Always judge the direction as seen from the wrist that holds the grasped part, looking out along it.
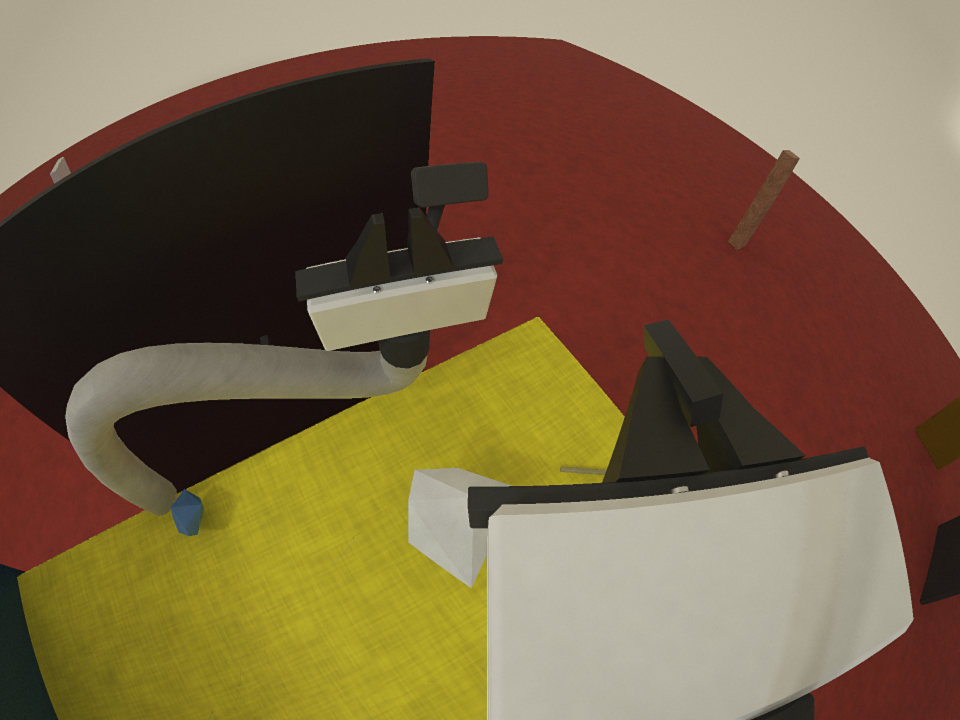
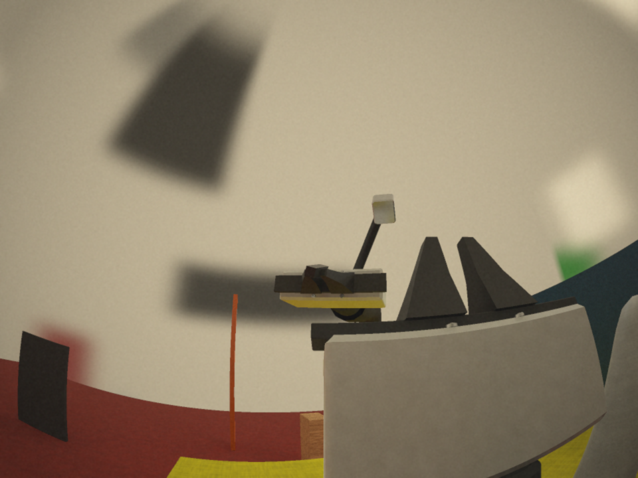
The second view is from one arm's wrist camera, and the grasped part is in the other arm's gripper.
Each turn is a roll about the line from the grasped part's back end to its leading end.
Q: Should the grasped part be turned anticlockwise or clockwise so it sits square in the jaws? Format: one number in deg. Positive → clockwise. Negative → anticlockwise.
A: +16
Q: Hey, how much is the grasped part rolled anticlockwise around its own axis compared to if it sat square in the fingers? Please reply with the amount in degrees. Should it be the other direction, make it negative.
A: +16
